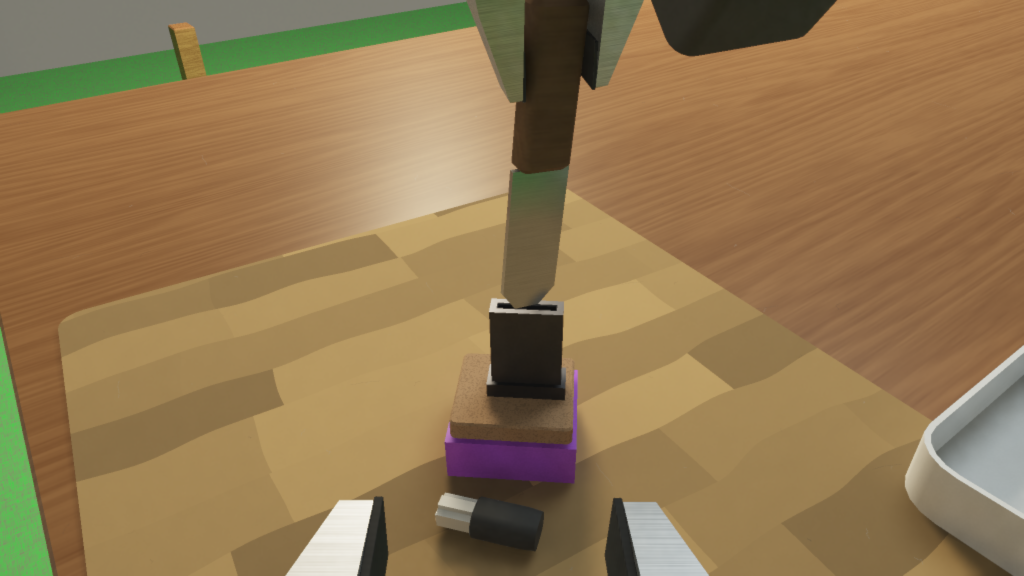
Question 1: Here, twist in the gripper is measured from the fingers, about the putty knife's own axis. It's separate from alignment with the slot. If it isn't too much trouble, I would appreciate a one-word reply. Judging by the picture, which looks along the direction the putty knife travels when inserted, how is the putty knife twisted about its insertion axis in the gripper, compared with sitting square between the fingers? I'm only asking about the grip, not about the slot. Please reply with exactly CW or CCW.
CCW
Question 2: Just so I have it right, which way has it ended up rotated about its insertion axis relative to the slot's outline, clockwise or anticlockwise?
Anticlockwise
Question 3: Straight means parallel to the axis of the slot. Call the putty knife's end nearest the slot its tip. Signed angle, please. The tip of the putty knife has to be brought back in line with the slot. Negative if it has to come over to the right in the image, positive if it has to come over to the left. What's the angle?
-5°
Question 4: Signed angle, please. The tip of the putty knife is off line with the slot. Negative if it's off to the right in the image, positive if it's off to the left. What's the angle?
5°
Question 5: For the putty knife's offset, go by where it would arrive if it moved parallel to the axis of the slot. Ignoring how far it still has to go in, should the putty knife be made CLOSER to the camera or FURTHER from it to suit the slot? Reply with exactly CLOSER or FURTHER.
FURTHER
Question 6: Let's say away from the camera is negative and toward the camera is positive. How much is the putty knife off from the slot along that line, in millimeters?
+2.7 mm
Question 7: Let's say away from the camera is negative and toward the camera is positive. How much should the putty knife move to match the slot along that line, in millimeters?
-2.7 mm
